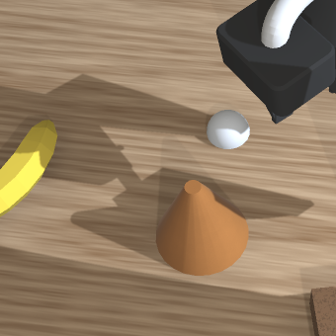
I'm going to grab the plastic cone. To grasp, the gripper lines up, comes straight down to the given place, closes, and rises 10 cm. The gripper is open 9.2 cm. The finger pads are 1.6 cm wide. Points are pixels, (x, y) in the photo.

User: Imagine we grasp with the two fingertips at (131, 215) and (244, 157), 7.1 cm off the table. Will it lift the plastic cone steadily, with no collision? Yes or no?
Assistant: No
